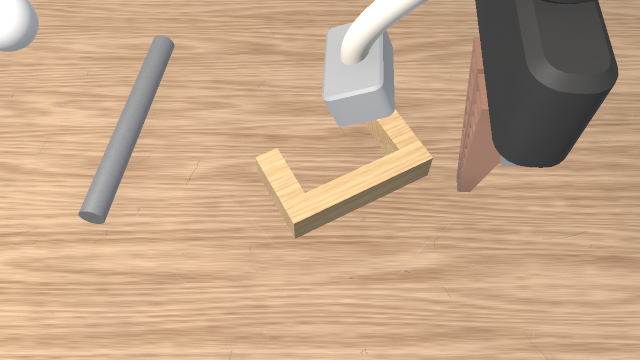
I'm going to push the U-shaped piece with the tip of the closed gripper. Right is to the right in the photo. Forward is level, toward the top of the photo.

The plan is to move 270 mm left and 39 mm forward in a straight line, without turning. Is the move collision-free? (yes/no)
no
